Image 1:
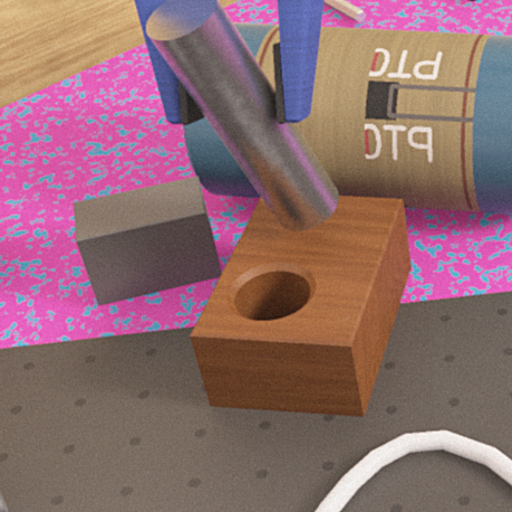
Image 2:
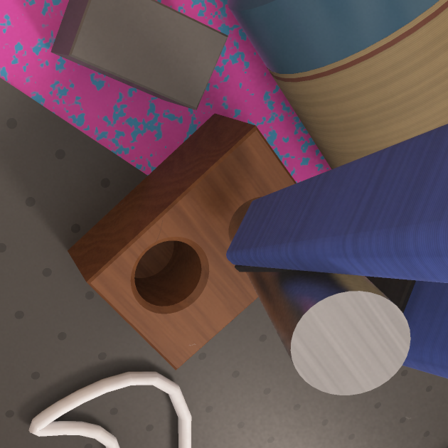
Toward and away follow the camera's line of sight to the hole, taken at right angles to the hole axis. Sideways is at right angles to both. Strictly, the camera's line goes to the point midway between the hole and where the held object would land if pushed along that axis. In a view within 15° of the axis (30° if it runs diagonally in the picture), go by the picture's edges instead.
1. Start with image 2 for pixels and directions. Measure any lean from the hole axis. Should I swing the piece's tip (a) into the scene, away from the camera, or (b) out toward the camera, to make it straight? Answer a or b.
b
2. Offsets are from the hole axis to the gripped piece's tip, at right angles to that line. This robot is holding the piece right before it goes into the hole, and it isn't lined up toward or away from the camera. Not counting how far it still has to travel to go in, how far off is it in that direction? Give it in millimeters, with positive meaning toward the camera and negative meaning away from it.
-10 mm
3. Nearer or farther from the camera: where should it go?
nearer
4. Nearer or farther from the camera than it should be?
farther
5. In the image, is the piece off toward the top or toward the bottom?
Top
